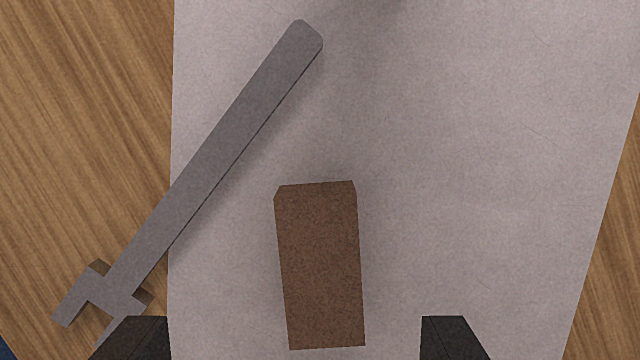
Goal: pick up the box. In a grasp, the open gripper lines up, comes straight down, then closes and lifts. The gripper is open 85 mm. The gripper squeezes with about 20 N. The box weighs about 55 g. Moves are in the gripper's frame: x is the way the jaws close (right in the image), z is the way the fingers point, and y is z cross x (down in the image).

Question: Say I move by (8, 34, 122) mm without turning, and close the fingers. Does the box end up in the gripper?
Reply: Yes.

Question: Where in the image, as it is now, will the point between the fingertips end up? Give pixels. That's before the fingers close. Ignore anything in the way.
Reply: (320, 271)

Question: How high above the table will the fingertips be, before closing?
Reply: 33 mm
